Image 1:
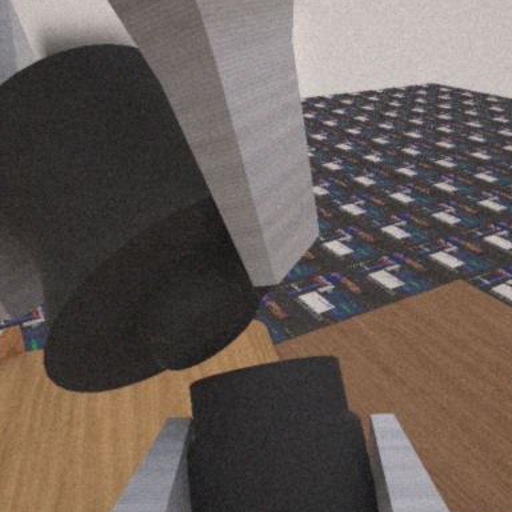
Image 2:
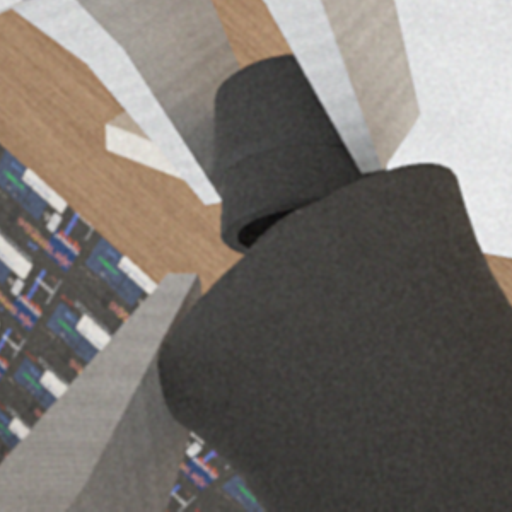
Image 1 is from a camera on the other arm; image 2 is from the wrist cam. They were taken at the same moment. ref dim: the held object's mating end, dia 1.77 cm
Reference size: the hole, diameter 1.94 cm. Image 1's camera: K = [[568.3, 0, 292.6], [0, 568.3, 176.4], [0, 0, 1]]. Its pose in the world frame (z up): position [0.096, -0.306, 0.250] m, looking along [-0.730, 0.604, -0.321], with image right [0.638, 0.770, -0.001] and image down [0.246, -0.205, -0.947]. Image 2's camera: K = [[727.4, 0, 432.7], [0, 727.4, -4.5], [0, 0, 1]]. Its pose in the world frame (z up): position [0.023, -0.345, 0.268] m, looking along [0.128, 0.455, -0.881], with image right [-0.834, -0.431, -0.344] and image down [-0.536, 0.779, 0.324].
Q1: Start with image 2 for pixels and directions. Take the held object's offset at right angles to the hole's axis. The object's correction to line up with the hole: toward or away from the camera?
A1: Away
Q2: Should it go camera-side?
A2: No.
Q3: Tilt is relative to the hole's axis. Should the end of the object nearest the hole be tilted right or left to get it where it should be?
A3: right
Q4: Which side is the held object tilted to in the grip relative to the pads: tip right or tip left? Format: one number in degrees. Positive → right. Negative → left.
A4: -38
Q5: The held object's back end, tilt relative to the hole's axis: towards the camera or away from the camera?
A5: towards
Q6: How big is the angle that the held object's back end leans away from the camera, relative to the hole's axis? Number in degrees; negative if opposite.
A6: -8
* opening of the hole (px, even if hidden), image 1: (264, 370)
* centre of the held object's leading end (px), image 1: (213, 332)
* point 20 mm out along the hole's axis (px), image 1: (246, 253)
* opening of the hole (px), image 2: (304, 232)
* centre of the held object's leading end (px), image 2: (295, 245)
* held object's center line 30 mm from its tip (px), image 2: (431, 456)
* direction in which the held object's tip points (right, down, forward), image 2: [-0.60, -0.60, 0.53]
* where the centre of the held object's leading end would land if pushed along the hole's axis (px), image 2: (293, 202)
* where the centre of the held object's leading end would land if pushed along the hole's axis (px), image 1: (218, 373)
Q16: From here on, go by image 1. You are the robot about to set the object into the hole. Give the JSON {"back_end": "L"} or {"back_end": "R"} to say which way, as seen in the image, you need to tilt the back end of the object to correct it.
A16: {"back_end": "R"}
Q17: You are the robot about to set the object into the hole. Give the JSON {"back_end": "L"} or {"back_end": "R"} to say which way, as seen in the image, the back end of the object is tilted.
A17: {"back_end": "L"}
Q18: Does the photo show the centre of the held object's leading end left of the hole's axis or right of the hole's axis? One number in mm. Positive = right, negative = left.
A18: -7
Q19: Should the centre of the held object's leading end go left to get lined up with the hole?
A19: no
